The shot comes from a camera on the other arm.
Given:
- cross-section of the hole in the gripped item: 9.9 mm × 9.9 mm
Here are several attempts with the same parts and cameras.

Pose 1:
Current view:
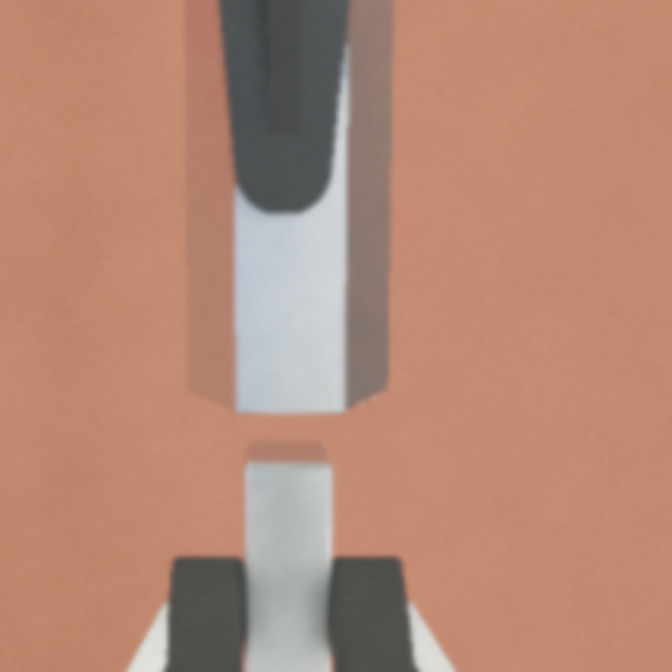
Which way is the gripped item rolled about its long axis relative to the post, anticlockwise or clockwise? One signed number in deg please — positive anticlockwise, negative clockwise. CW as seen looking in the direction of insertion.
0.0
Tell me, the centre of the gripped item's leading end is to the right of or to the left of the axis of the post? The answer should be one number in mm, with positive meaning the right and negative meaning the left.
0.0
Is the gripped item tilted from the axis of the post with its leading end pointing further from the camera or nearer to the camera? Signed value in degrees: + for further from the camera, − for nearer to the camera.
0.0
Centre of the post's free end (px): (287, 451)
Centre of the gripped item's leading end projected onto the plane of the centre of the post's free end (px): (287, 451)

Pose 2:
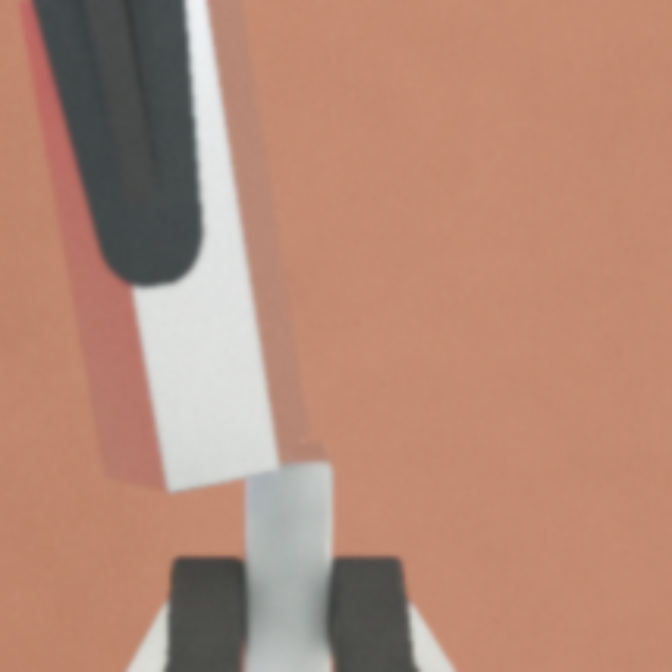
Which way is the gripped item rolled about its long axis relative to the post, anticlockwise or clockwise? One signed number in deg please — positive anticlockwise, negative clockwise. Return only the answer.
+11.2
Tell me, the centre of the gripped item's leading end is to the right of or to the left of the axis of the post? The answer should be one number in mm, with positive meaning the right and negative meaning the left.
-8.4
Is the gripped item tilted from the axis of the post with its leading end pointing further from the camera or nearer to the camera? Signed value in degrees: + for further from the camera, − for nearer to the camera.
+1.0
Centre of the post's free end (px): (287, 451)
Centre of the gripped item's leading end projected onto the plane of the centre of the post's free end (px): (208, 474)

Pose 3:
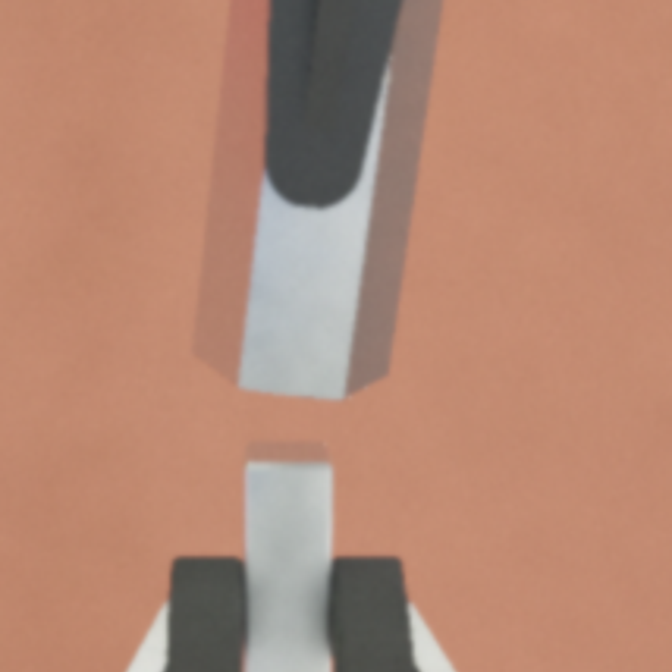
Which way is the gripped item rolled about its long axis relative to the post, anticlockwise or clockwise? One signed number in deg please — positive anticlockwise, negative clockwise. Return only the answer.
-0.7
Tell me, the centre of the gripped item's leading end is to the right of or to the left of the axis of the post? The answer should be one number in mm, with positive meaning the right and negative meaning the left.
+0.2
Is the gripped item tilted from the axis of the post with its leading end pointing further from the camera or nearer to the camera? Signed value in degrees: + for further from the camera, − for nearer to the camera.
+6.2
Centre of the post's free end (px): (287, 451)
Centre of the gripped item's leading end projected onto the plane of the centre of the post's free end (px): (289, 444)

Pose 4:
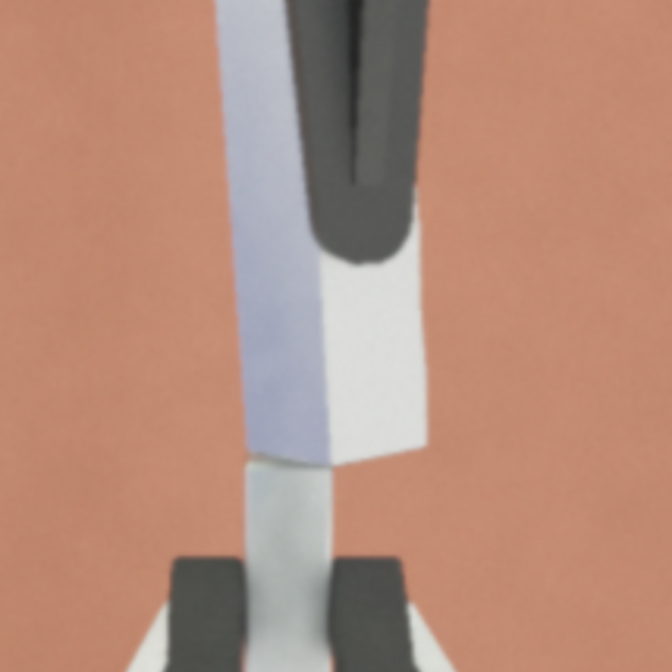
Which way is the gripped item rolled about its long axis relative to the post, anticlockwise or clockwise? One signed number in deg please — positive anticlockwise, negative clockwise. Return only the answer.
+22.8
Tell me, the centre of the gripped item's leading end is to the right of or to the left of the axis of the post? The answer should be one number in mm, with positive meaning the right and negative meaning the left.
+5.7
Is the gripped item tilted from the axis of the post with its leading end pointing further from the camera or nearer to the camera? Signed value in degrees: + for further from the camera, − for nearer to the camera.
+3.0
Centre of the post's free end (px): (287, 451)
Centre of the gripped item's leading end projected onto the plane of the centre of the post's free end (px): (339, 450)

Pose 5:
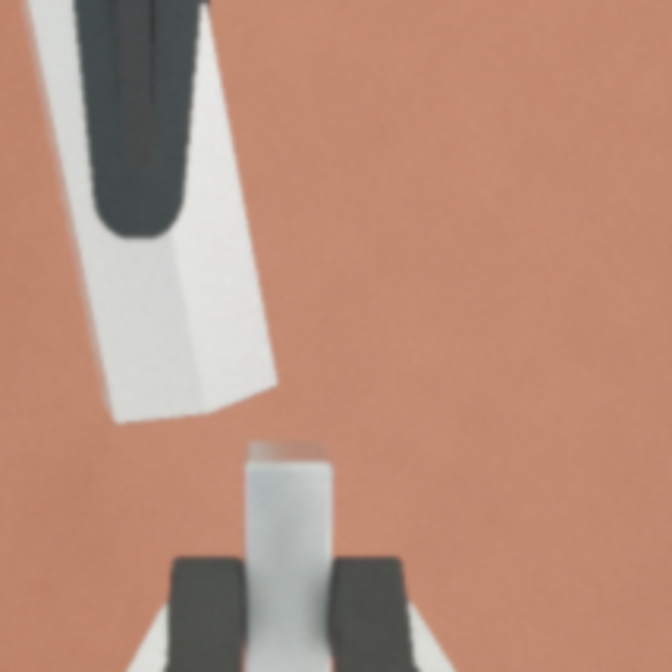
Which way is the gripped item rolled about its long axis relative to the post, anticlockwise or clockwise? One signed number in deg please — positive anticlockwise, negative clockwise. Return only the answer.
-16.8
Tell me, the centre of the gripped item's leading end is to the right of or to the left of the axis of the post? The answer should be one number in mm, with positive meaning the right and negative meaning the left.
-11.2
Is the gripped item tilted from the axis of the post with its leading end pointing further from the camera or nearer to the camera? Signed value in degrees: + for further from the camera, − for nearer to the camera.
-1.0
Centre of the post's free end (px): (287, 451)
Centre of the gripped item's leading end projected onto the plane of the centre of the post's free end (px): (189, 422)

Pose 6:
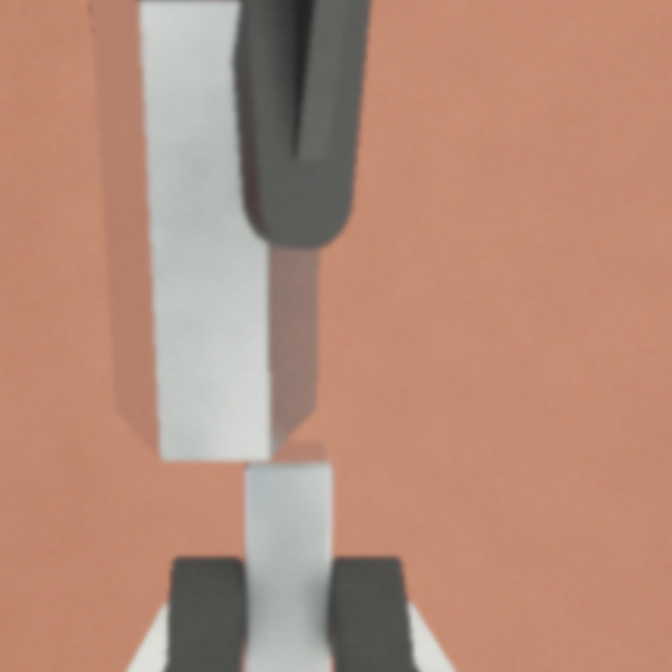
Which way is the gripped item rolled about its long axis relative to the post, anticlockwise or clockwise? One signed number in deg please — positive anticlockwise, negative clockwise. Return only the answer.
+0.1
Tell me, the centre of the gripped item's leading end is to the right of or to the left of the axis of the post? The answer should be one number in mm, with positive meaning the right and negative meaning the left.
-7.7
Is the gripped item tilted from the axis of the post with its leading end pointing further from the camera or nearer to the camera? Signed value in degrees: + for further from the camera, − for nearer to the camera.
+18.5
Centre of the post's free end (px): (287, 451)
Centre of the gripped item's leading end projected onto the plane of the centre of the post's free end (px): (216, 454)

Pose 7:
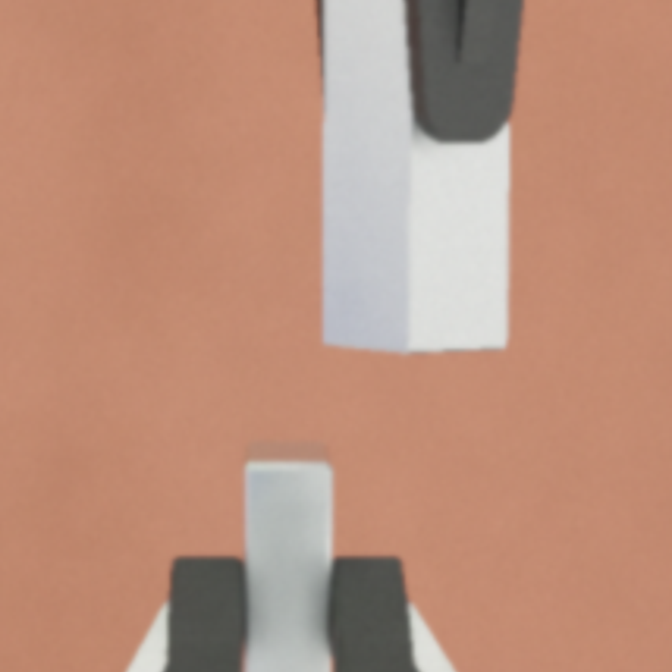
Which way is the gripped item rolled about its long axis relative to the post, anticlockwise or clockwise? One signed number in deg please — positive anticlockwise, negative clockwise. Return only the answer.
+19.5
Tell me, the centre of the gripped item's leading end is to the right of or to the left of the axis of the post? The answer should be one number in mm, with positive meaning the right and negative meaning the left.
+13.9
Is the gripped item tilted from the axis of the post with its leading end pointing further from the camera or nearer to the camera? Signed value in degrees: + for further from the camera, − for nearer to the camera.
-5.1
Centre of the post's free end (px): (287, 451)
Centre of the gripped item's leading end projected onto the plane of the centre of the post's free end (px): (414, 453)

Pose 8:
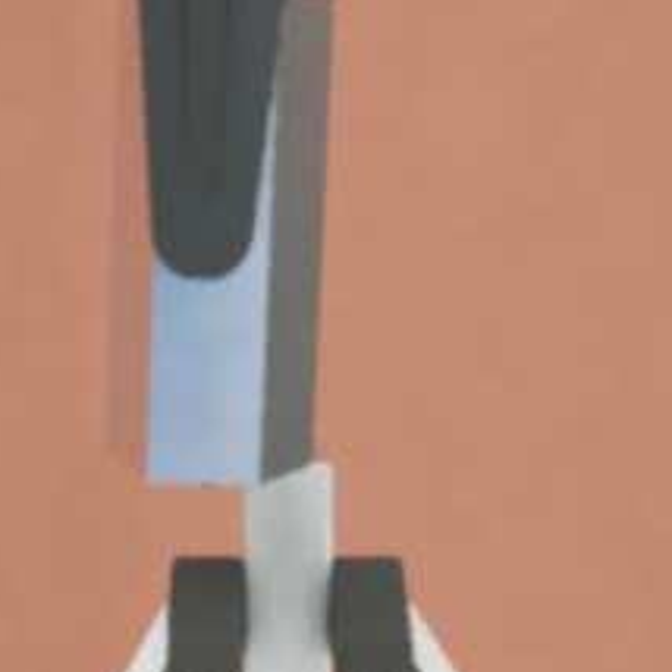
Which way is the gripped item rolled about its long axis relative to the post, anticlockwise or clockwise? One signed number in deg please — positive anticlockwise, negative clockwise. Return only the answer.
-1.7
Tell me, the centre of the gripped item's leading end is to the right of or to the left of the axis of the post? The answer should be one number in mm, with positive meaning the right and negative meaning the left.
-8.5
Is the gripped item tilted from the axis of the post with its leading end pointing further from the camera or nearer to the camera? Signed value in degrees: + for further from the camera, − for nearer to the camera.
-2.3
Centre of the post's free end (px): (287, 451)
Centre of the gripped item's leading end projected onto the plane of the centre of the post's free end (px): (208, 469)
